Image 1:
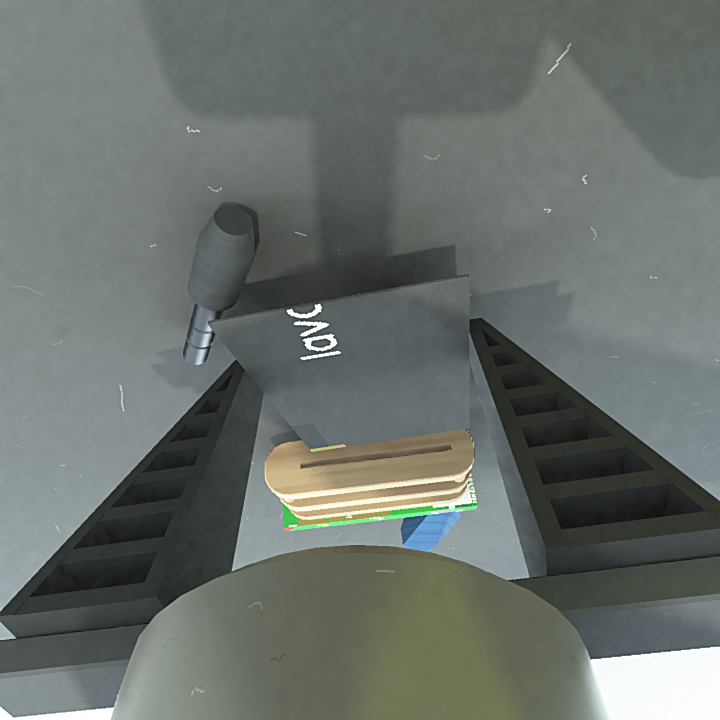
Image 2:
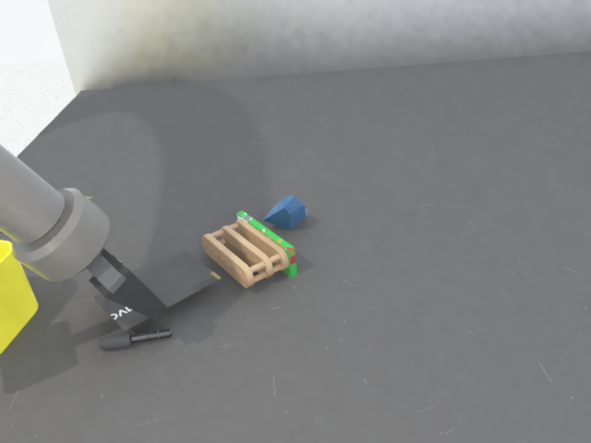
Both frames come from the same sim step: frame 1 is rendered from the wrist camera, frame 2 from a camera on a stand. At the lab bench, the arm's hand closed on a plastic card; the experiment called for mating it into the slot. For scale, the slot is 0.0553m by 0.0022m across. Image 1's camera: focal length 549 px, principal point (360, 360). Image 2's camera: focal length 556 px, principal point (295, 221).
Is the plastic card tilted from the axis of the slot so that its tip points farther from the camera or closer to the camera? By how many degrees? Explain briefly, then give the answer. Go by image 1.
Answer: If it were straight, the plastic card would be seen about 20° from end-on
It's seen about 20° from end-on
Its back end leans 20 - 20 = 0°
Answer: 0 deg

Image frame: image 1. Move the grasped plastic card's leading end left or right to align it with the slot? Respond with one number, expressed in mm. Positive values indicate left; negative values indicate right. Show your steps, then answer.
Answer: Tip at (389, 439), slot at (375, 456)
Gap along the axis ≈ 15.2 mm
Pushed straight in, it lands at (391, 453)
Its miss has a component of 16.0 px right
Scale that way ≈ 2.76 px/mm
Offset = 16.0 / 2.76 = 5.8 mm
Answer: 5.8

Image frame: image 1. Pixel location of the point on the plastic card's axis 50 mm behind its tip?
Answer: (364, 375)

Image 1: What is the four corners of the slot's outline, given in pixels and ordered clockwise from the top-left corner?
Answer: (300, 462), (450, 444), (451, 450), (301, 468)

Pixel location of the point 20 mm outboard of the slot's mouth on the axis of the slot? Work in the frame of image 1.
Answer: (371, 437)

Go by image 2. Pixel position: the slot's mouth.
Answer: (222, 259)

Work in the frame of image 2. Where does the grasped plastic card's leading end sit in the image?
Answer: (203, 264)

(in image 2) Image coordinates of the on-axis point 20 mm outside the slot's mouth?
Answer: (201, 269)

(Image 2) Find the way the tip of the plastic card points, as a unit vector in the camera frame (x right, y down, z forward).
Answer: [0.75, -0.39, 0.53]

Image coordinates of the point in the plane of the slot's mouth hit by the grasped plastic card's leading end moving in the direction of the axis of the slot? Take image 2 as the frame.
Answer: (218, 257)
